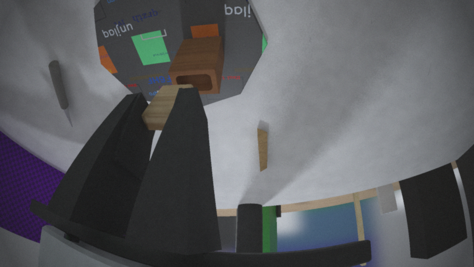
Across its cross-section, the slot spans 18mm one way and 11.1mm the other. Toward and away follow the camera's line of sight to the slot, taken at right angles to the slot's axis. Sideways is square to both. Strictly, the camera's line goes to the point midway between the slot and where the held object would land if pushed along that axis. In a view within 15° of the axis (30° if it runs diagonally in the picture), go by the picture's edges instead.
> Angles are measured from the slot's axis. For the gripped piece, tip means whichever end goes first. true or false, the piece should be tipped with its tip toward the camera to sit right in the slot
true

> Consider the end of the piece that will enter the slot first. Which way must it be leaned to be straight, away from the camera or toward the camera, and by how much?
Toward the camera, 8°

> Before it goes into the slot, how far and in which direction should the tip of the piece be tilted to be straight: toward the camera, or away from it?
8° toward the camera

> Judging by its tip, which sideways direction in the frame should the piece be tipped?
Left

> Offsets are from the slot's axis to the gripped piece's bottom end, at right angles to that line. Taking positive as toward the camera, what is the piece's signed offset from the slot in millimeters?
+4.8 mm

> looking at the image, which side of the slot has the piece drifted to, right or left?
left
